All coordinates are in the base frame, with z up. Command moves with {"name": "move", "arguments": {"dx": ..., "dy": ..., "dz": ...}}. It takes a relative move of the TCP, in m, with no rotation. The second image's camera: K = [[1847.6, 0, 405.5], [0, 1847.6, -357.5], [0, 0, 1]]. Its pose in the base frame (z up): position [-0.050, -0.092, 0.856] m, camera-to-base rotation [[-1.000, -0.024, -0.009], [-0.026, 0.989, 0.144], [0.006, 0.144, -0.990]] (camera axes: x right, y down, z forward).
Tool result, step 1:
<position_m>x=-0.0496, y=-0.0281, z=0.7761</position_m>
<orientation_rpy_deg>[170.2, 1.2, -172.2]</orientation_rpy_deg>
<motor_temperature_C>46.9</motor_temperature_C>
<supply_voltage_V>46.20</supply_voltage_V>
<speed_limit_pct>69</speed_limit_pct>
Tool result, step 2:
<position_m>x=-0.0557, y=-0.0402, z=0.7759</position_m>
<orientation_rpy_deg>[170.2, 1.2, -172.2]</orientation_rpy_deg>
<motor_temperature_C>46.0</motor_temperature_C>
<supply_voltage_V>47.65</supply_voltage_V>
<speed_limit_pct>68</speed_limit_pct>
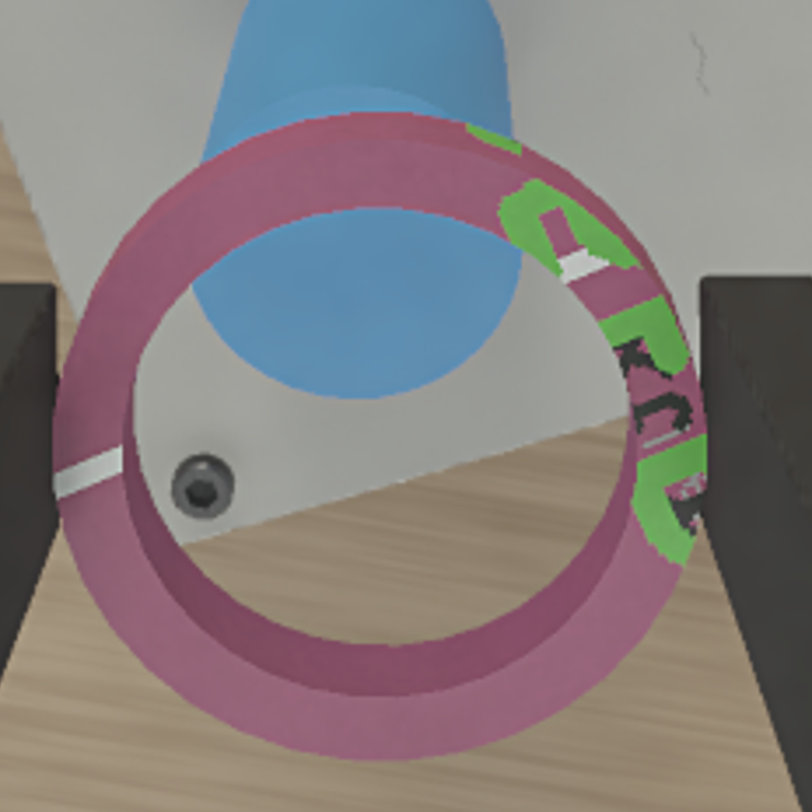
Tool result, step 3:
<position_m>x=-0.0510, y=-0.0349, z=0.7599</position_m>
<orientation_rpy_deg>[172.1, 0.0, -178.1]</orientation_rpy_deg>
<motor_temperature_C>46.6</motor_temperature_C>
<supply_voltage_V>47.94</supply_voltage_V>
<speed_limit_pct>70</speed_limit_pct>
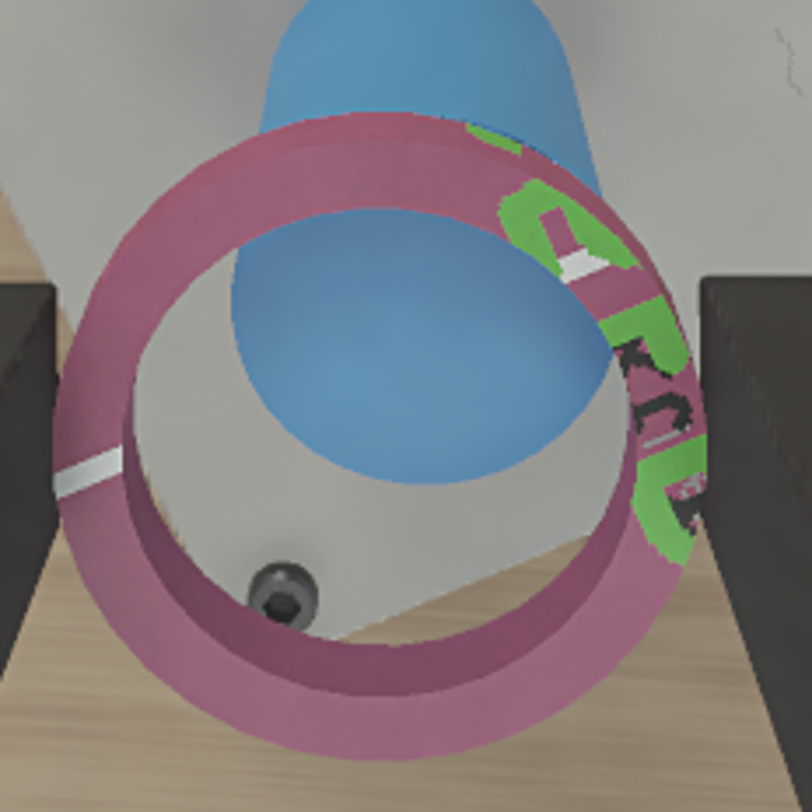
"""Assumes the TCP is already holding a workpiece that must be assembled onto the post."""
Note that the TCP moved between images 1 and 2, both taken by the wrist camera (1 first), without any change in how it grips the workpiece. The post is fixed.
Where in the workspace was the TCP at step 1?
x=-0.0496, y=-0.0281, z=0.7761

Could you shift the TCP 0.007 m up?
{"name": "move", "arguments": {"dx": 0.0000, "dy": 0.0000, "dz": 0.0070}}

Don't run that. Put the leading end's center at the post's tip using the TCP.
{"name": "move", "arguments": {"dx": -0.0025, "dy": -0.0063, "dz": -0.0009}}
